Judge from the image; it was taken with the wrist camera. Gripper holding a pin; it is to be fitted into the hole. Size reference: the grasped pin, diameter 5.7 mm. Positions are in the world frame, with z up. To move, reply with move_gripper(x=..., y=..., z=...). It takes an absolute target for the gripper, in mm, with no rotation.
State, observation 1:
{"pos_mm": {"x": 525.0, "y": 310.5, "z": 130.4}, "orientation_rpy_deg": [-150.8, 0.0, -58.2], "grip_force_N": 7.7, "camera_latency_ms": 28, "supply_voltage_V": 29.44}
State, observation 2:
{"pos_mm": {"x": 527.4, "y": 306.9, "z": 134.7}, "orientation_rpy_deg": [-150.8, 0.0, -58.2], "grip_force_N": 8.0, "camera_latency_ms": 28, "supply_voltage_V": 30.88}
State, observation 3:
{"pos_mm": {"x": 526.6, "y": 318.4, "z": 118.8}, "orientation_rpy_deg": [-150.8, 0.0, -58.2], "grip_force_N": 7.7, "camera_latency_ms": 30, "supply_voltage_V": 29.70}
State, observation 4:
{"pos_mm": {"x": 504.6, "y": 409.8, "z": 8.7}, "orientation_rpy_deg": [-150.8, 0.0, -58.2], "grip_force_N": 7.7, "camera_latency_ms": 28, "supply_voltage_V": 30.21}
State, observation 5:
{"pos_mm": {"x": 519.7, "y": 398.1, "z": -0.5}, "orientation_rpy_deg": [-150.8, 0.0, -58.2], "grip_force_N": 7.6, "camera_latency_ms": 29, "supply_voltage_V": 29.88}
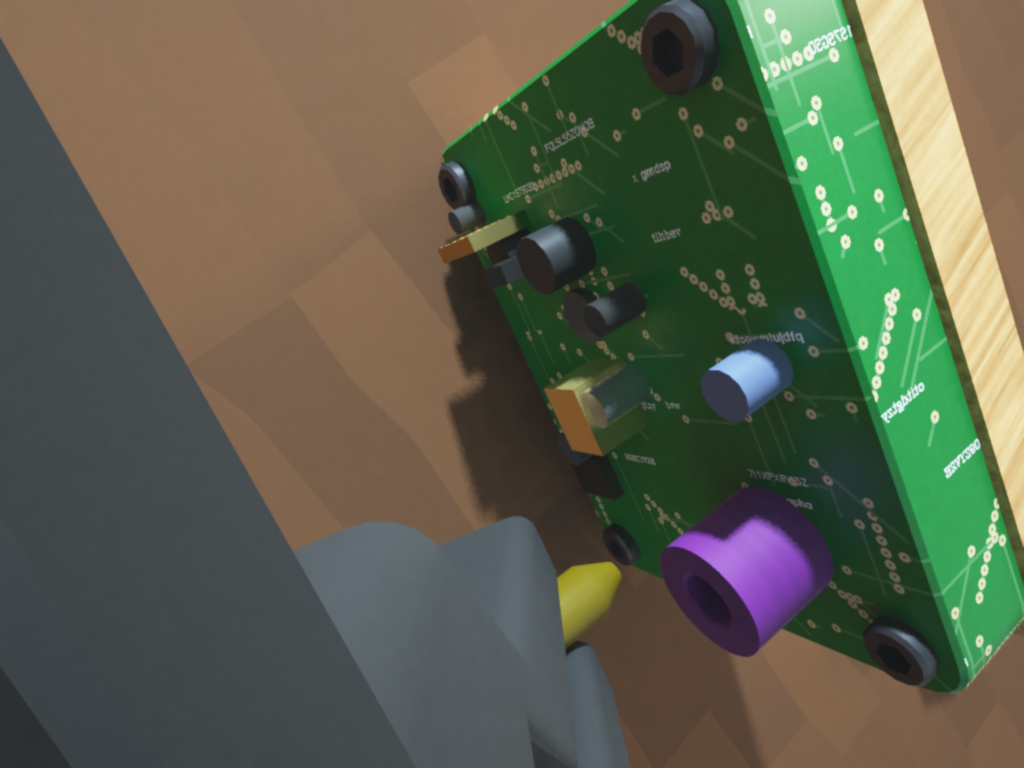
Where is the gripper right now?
{"x": 519.7, "y": 398.1, "z": -0.5}
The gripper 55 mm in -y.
move_gripper(x=519.7, y=343.1, z=-0.5)
